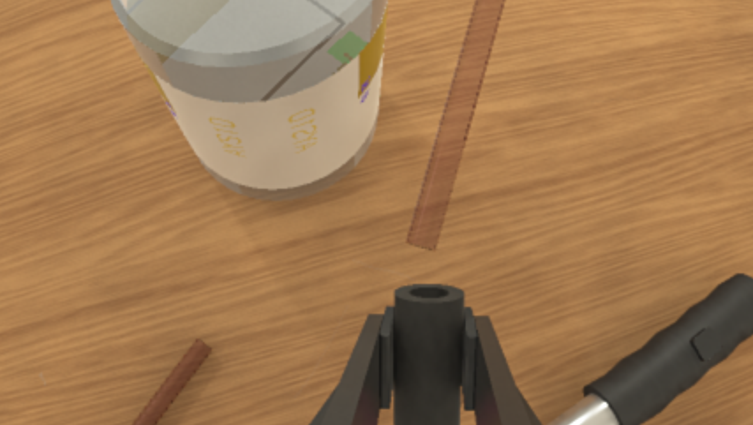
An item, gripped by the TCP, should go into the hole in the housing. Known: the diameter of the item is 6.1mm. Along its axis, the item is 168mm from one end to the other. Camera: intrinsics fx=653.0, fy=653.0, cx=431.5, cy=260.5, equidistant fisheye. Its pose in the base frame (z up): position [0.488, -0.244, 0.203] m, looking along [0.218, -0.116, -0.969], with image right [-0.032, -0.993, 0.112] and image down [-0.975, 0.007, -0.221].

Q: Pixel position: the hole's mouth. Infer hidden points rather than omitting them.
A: (429, 292)
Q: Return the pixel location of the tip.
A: (420, 246)
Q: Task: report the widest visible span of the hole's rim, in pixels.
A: 41 px
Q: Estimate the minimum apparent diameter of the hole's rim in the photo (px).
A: 11 px
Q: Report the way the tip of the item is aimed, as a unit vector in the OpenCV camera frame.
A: [-0.27, 0.96, -0.06]
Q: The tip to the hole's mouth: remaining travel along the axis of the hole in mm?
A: 9 mm
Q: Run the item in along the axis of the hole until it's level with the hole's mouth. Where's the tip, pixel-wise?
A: (419, 293)
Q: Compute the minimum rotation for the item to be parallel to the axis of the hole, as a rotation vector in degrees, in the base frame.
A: [-7, -14, 15]
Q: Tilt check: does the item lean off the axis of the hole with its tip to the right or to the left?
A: Left
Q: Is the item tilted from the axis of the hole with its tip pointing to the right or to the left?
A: Left
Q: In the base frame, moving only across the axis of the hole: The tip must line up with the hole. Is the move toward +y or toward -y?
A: -y
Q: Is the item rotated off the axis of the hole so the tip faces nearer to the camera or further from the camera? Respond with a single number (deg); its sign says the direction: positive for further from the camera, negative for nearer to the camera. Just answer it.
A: -16
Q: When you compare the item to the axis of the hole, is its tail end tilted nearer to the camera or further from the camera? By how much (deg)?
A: Further, 16°
